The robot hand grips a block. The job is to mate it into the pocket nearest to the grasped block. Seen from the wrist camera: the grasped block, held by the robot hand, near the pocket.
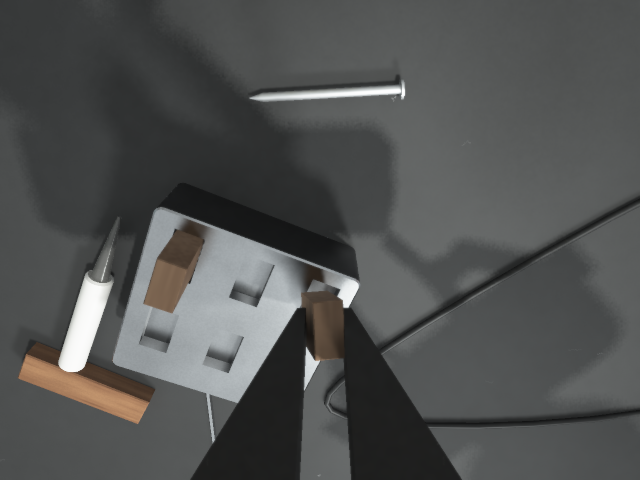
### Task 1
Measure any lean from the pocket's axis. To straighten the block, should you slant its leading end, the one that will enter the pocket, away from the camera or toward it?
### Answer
toward

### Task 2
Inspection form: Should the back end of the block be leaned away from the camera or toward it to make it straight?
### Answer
The back end should be leaned 24.9° away from the camera.

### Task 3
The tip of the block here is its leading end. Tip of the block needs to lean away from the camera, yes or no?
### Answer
No

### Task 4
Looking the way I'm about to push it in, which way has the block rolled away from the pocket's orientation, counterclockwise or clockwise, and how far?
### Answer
Counterclockwise, 23.4°.

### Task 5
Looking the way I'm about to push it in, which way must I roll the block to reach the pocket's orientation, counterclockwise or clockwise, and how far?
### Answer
Clockwise, 23.4°.

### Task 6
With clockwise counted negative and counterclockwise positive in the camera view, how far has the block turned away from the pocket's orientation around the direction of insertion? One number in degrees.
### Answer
+23.4°

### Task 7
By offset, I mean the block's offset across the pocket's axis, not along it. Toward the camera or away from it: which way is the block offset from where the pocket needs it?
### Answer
Away

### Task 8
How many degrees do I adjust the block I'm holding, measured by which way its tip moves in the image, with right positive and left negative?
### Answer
9.7°

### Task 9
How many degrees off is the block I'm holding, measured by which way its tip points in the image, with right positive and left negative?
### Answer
-9.7°

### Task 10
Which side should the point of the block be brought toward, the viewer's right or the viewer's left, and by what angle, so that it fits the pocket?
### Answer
The viewer's right, 9.7°
